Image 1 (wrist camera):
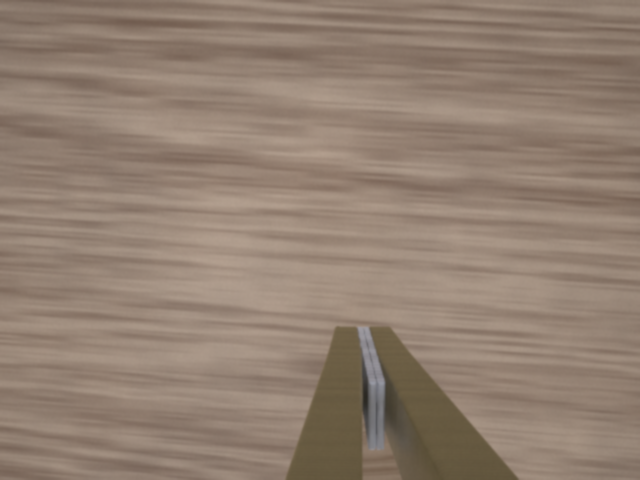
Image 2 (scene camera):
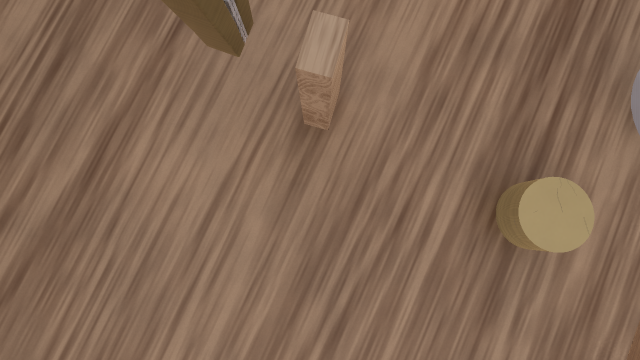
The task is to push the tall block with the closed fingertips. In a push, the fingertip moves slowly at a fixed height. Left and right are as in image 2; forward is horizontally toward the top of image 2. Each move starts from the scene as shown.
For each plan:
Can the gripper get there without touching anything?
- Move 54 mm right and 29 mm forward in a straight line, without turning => Yes.
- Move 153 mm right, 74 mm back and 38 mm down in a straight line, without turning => No.
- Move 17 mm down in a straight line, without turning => Yes.
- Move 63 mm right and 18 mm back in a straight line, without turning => No.
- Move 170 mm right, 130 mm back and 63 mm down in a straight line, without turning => No.
